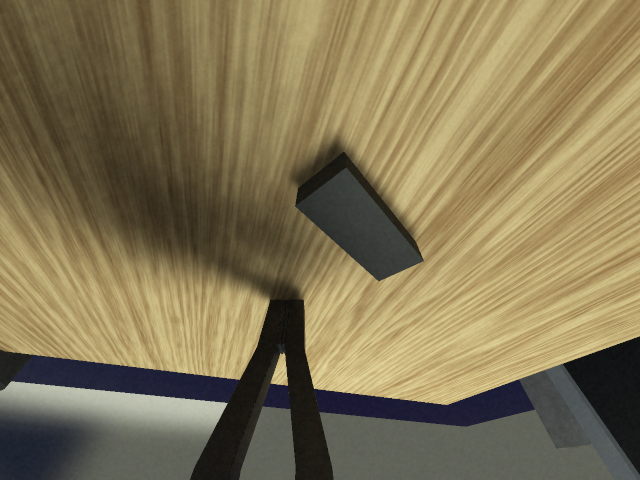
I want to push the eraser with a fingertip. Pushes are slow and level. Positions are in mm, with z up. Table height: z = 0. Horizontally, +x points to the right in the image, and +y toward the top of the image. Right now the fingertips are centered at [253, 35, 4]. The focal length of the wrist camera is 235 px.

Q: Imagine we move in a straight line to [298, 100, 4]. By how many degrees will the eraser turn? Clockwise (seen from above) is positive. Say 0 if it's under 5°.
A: -50
